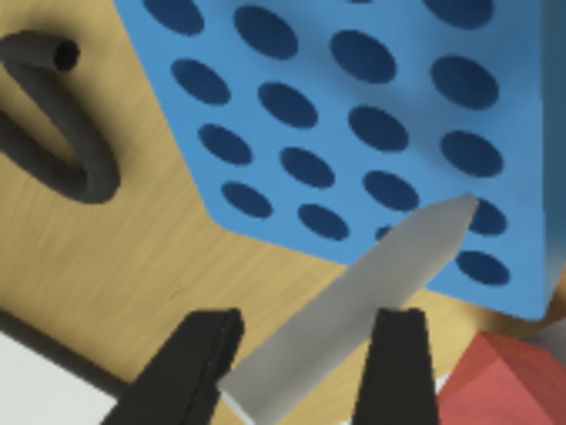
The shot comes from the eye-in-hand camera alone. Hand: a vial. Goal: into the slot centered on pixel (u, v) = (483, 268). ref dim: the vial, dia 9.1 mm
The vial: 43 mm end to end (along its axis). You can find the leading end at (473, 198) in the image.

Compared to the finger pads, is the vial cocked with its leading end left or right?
Right

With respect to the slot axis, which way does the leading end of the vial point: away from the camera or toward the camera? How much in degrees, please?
Toward, 8°

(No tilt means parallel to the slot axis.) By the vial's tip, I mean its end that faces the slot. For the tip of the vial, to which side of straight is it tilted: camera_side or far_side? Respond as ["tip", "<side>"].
["tip", "camera_side"]
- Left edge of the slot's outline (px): (456, 256)

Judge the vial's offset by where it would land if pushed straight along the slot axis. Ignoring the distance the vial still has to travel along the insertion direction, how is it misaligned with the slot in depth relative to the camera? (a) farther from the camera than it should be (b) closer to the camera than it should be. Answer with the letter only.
b

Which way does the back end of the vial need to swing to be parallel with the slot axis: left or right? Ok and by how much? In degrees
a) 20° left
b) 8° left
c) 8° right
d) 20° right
d
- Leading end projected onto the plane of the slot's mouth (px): (480, 184)
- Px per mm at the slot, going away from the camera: 2.9

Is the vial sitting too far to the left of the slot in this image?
Yes

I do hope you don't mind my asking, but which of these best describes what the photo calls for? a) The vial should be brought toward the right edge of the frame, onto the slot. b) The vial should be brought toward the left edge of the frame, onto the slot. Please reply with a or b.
a
